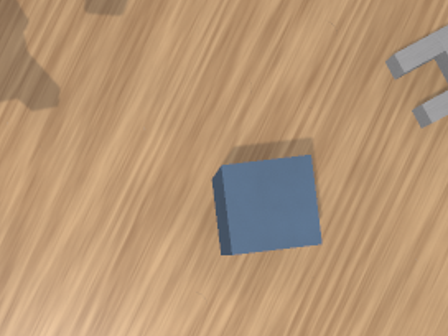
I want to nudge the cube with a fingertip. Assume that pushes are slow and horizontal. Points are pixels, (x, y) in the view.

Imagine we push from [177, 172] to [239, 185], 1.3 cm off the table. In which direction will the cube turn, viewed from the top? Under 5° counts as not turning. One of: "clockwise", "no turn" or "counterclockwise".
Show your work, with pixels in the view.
In the view, it goes mostly right.
The center of mass is at [262, 209]. Projected to the push's height, it's at [258, 211].
The push's line passes above the center of mass.
Pushing right, above the center of mass, turns it clockwise.
Answer: clockwise
